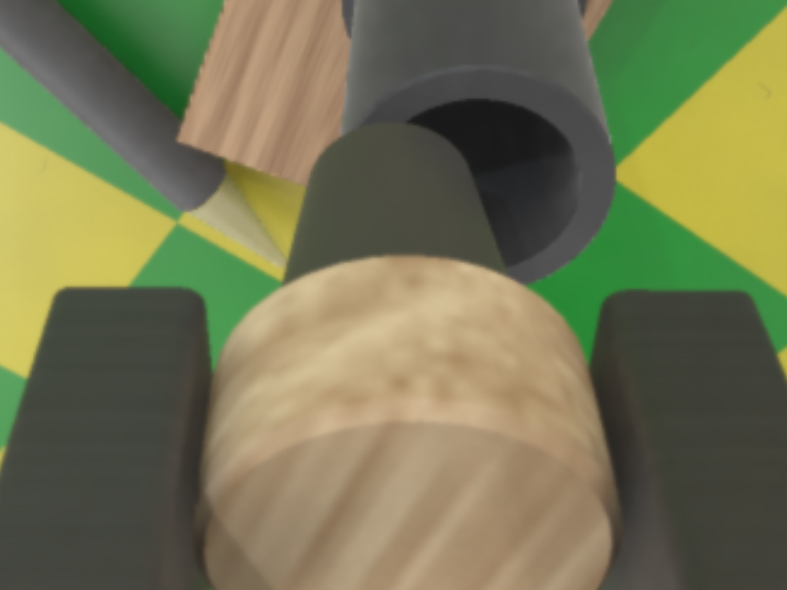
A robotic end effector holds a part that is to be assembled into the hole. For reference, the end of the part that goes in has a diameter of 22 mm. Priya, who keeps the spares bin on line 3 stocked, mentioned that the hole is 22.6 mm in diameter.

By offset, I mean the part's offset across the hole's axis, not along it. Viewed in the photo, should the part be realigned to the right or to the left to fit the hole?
Right

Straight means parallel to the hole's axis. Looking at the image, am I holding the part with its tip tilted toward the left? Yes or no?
Yes

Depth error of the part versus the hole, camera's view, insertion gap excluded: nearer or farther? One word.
nearer

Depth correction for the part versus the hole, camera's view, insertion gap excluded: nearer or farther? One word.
farther
